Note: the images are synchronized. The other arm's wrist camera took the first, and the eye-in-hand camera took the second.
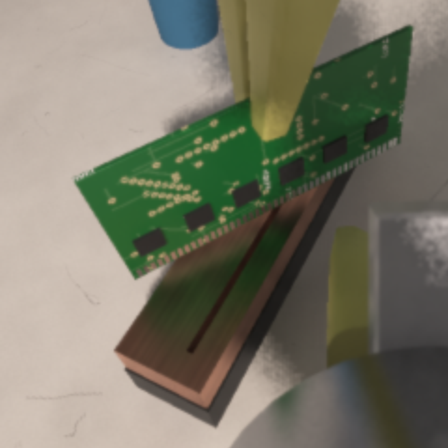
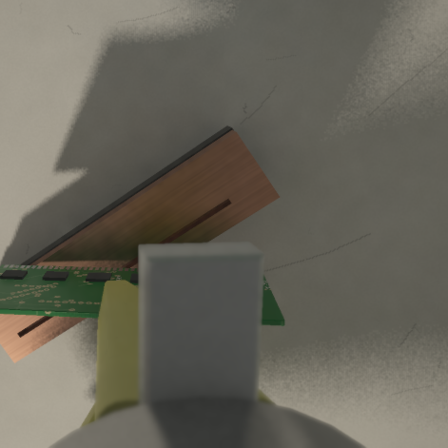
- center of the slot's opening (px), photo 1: (269, 219)
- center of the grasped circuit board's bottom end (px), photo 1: (275, 205)
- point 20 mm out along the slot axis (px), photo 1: (264, 177)
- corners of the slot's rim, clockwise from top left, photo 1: (325, 122), (330, 124), (196, 348), (189, 344)
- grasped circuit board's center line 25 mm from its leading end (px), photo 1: (265, 150)
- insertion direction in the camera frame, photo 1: [0.03, 0.62, 0.79]
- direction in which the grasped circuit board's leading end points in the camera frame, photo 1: [0.07, 0.60, 0.80]
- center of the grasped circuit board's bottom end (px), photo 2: (127, 270)
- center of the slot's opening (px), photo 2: (119, 271)
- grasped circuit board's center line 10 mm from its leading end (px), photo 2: (124, 278)
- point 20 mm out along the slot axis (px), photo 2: (115, 289)
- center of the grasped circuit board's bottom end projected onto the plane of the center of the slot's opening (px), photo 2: (127, 267)
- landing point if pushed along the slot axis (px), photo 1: (275, 212)
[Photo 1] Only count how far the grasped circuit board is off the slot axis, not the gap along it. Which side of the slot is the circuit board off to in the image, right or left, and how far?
Right, 2.0 mm
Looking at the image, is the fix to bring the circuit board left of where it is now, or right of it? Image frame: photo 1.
The fix is to bring it left.
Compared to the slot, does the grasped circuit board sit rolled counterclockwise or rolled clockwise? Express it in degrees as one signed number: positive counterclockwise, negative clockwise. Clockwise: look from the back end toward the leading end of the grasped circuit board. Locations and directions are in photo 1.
-34
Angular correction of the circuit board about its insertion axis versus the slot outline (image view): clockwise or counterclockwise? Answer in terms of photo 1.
counterclockwise
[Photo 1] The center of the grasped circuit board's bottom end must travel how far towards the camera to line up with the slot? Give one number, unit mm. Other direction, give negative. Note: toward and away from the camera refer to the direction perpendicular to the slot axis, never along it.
2.5
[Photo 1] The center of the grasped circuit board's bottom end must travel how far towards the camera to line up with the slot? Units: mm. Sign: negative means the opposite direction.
2.5
